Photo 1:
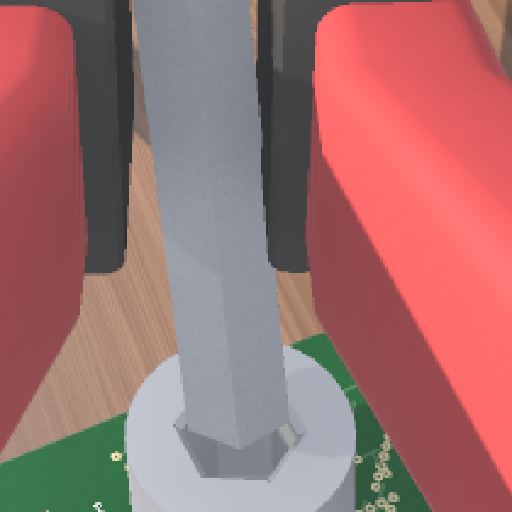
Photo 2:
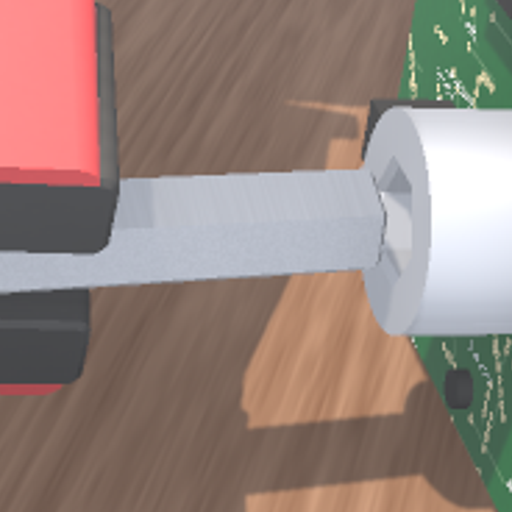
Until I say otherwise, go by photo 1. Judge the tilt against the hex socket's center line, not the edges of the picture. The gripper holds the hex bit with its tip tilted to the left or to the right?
The tip is tilted to the right.

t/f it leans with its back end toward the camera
false

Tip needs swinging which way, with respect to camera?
Away from the camera.

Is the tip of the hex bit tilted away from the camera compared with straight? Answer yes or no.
no
